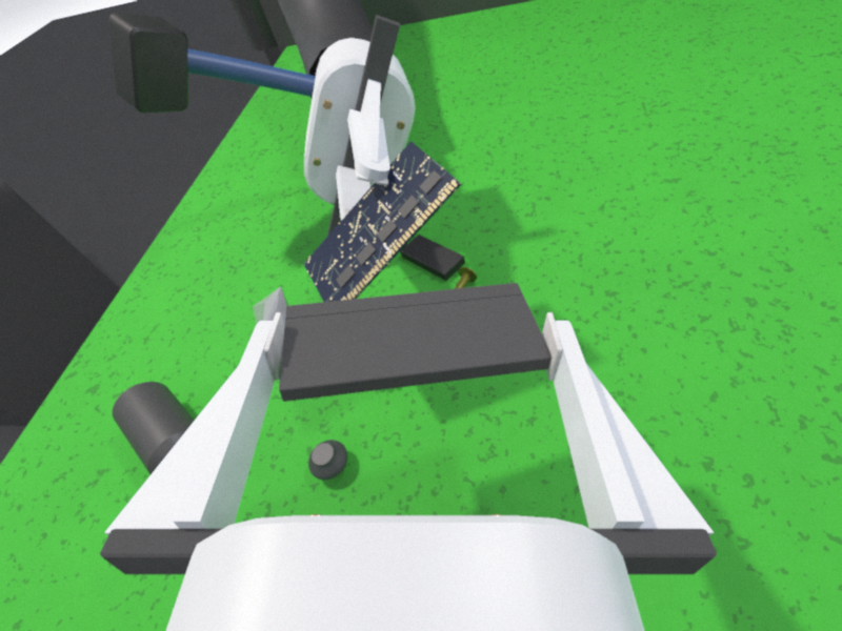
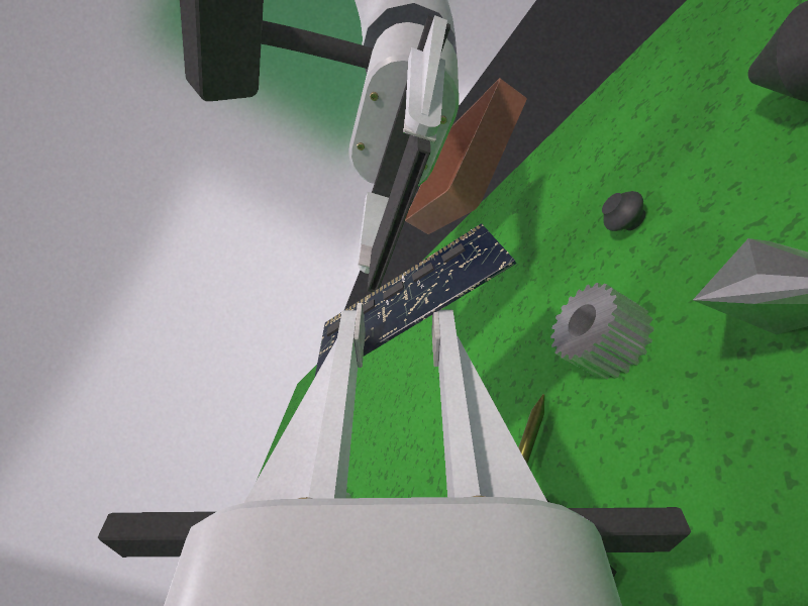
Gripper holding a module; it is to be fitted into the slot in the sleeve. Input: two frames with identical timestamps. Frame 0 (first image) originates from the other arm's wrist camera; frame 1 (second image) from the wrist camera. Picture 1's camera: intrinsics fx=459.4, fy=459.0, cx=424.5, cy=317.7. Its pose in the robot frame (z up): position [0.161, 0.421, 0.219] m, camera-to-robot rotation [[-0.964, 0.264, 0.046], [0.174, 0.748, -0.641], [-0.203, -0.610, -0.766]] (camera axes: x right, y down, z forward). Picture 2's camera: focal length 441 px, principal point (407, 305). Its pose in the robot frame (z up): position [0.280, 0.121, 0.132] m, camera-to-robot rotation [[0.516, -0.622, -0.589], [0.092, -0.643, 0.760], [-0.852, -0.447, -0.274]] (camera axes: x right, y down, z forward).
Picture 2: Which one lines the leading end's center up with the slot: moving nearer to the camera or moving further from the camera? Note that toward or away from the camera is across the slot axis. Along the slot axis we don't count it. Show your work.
Picture 2: leading end at (401, 275), slot at (394, 230)
Picture 1: leading end at (395, 254), slot at (405, 299)
Let g be the gap along the axis, d the offset away from picture 2's camera, and s the offset to the right in picture 2
s ≈ 3.7 mm
In picture 2 it looks 19.1 mm out along the axis: 0.55 g + 0.83 d - 0.01 s = 19.1
In picture 1 it looks 19.4 mm out along the axis: 0.66 g - 0.28 d - 0.69 s = 19.4
Solving: g = 33.6 mm, d = 0.8 mm
Answer: nearer
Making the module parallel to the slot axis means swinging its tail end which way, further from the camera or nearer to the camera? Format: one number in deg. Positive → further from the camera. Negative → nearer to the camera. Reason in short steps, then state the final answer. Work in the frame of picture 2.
If it were straight, the module would be seen about 39° from end-on
It's seen about 22° from end-on
Its tail end leans 39 - 22 = 17° nearer to the camera, so its leading end points further from the camera
Answer: 17
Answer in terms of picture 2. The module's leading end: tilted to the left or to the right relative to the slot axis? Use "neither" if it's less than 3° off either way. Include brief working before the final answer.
Leading end at (401, 275)
30 mm back along its center line: (407, 305)
If it were straight, that would be at (400, 326)
The difference has a component of 6.0 px to the right
At about 2.68 px/mm, that's 6.0 / 2.68 = 2.2 mm
Its tail end leans asin(2.2 / 30) = 4° that way, so its leading end points to the left
Answer: left
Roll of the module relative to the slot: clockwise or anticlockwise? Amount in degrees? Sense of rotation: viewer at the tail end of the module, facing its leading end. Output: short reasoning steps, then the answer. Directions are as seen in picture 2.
Across its leading end, its midline runs from (329, 321) to (478, 227)
Matched to the slot, that would run from (377, 350) to (429, 189)
So it's rolled about 40° clockwise
Answer: 40° clockwise
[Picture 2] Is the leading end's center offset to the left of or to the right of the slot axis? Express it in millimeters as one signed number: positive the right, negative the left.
3.7
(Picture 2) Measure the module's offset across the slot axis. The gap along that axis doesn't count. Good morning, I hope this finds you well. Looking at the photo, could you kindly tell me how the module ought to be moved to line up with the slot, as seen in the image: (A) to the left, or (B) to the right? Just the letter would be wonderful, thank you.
A
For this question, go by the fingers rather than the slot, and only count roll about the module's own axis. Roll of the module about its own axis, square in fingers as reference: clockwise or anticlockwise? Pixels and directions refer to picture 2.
anticlockwise
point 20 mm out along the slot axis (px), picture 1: (399, 266)
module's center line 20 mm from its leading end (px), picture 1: (376, 231)
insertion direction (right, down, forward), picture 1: [0.15, 0.68, -0.71]
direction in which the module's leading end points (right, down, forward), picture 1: [0.46, 0.62, -0.63]
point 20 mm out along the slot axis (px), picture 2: (393, 255)
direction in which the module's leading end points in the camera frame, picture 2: [-0.08, -0.43, 0.90]
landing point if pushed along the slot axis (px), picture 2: (402, 232)
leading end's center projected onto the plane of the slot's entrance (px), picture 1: (404, 306)
